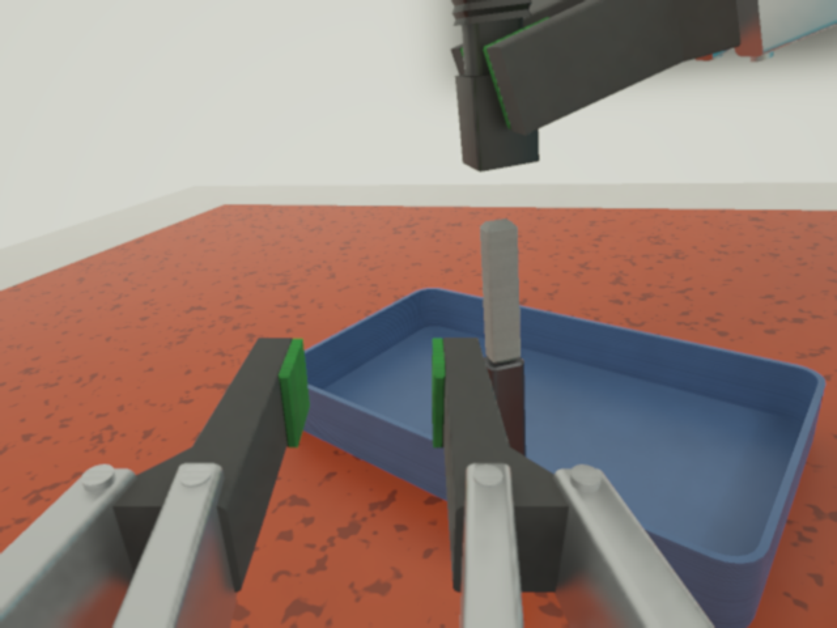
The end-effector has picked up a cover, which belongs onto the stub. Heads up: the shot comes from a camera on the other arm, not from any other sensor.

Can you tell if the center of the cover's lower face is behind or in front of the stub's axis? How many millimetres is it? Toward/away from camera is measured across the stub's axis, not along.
behind, 1 mm

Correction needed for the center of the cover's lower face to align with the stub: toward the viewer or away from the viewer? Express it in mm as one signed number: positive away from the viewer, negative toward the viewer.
-1

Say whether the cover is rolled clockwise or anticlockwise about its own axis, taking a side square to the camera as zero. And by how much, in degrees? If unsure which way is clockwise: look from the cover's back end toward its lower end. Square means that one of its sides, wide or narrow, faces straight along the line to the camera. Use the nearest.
anticlockwise, 21°
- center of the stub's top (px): [498, 221]
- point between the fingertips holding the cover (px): [485, 88]
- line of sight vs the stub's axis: 74°
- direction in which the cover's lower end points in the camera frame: [0.12, 0.89, 0.43]

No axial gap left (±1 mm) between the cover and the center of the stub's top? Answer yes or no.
no
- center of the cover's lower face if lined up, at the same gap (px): [496, 163]
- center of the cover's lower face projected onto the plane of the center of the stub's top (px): [501, 220]
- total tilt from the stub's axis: 2°
